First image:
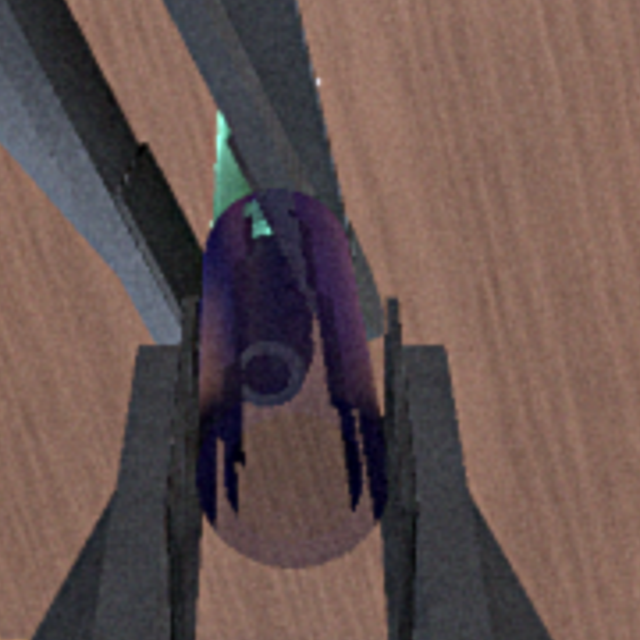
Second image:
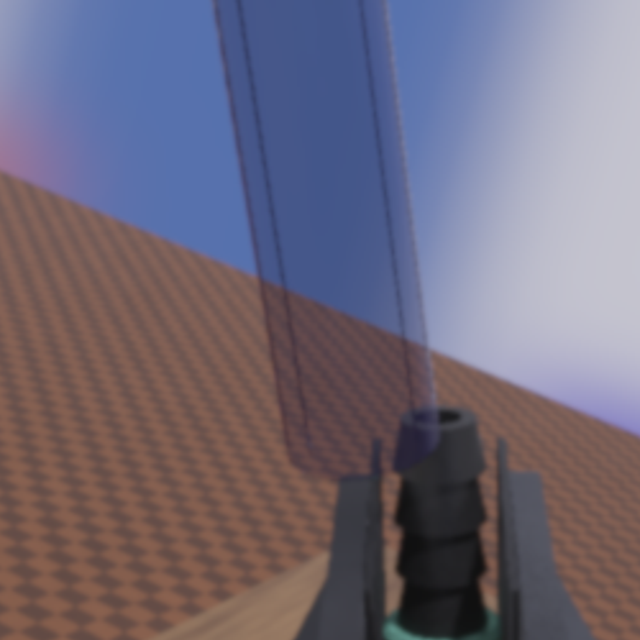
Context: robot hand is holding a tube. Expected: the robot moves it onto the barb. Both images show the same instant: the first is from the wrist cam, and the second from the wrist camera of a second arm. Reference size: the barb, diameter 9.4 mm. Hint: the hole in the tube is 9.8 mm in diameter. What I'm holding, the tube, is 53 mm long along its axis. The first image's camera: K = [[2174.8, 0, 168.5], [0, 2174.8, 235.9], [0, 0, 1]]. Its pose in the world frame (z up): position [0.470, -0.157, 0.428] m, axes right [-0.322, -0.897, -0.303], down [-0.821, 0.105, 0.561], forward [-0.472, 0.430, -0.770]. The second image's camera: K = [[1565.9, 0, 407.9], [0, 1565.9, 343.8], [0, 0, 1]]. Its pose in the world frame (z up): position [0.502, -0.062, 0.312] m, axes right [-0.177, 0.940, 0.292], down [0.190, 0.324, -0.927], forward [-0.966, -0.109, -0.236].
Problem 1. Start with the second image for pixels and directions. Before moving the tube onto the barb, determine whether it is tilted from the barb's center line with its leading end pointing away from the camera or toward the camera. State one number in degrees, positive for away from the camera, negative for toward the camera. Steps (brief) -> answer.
If it were straight, the tube would be seen about 70° from end-on
It's seen about 63° from end-on
Its tail end leans 70 - 63 = 7° toward the camera, so its leading end points away from the camera
So: 7

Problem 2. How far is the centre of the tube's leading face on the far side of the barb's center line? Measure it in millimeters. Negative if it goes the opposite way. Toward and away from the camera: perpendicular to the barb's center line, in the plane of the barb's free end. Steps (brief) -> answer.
The second image: leading end at [363, 445], barb at [438, 416]
The first image: leading end at [276, 258], barb at [266, 374]
Let g be the gap along the axis, d the offset away from the second image's camera, and s the offset to the right in the second image
s ≈ -7.0 mm
In the second image it looks -2.5 mm out along the axis: 0.95 g + 0.32 d + 0.01 s = -2.5
In the first image it looks -10.8 mm out along the axis: 0.49 g + 0.77 d + 0.42 s = -10.8
Solving: g = 1.1 mm, d = -10.9 mm
So: -10.9

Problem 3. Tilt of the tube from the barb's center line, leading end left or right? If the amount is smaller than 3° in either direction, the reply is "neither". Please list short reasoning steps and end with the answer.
Leading end at [363, 445]
30 mm back along its center line: [317, 122]
If it were straight, that would be at [352, 110]
The difference has a component of 34.0 px left
At about 12.02 px/mm, that's 34.0 / 12.02 = 2.8 mm
Its tail end leans asin(2.8 / 30) = 5° that way, so its leading end points right
So: Right
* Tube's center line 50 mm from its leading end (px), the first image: [292, 461]
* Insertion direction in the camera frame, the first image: [0.04, -0.43, 0.90]
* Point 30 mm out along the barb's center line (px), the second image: [432, 105]
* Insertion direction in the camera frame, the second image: [0.02, 0.96, 0.28]
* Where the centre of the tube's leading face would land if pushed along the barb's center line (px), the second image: [364, 458]
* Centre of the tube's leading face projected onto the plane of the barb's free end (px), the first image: [276, 252]

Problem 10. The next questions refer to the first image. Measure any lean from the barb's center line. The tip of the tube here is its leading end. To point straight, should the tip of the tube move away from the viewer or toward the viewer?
toward
